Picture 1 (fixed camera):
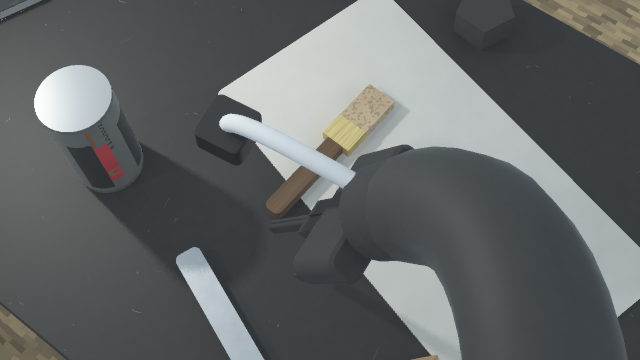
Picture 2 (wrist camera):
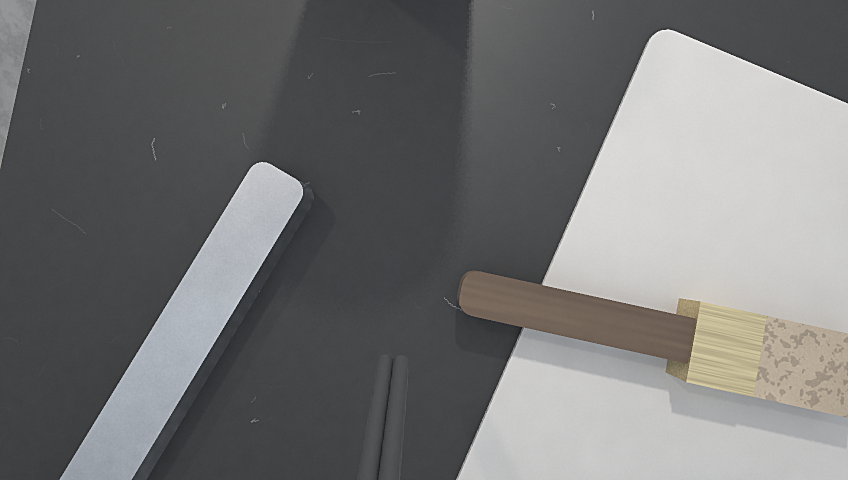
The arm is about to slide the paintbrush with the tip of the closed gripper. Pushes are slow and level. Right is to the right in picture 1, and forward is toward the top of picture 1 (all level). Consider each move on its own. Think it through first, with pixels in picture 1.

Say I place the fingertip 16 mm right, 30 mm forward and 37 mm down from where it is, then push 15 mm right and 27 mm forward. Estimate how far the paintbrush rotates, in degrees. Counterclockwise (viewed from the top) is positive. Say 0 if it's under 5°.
Center of mass: [334, 145]
Path: [294, 211] to [311, 185]
Looking along the push, its line passes 2 mm right of the center of mass.
That leaves almost no lever to turn it.
Answer: 0

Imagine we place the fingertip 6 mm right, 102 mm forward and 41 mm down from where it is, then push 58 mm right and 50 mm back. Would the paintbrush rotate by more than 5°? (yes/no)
Center of mass: [334, 145]
Path: [286, 145] to [346, 191]
Looking along the push, its line passes 29 mm right of the center of mass.
Pushing on the right turns it counterclockwise.
Answer: yes

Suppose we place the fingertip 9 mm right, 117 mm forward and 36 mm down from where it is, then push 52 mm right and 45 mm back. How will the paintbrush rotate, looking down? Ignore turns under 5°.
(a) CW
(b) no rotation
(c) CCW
Center of mass: [334, 145]
Path: [289, 129] to [343, 170]
Looking along the push, its line passes 16 mm right of the center of mass.
Pushing on the right turns it counterclockwise.
Answer: c

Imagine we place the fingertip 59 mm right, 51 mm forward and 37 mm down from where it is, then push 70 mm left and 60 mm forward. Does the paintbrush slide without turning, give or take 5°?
Center of mass: [334, 145]
Path: [340, 190] to [268, 135]
Looking along the push, its line passes 33 mm left of the center of mass.
Pushing on the left turns it clockwise.
Answer: No

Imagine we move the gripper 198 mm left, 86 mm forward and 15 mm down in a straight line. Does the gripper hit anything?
Path of the gripper's tip: [273, 227] to [67, 152]
Height above the table: 45 mm to 30 mm
After 155 mm, a finger hits the can at [120, 166].
Answer: Yes.
